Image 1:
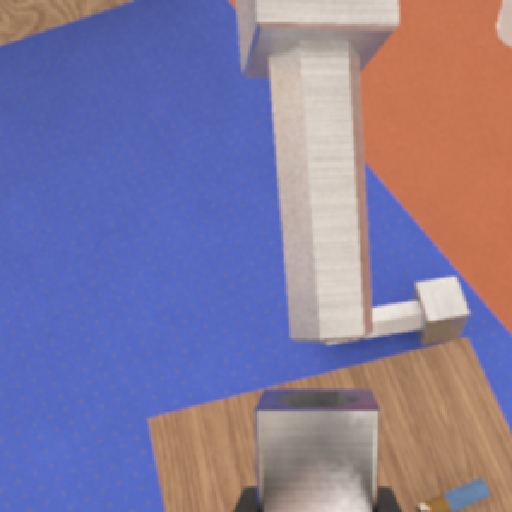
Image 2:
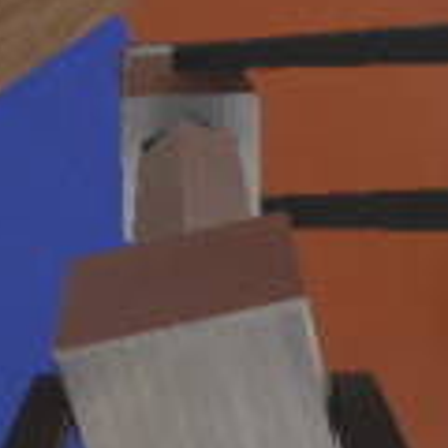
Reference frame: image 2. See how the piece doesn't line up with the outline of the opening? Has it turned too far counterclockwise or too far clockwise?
counterclockwise

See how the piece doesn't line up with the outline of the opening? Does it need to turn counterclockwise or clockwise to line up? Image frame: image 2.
clockwise

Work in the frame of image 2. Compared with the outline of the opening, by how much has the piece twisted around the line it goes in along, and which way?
Anticlockwise, 13°.

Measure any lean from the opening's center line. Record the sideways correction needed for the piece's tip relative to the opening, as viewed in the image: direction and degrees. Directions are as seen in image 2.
Left, 2°

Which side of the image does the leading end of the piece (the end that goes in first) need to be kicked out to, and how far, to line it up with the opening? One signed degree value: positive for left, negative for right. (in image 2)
2°

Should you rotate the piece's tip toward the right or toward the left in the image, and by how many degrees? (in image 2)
Toward the left, 2°

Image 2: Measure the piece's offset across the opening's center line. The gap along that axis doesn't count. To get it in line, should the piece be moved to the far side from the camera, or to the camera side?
To the far side from the camera, 4.5 mm.

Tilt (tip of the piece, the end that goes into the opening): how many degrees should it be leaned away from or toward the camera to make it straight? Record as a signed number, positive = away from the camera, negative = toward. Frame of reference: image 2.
4°

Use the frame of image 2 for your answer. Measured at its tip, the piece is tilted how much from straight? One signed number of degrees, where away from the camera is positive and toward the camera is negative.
-4°
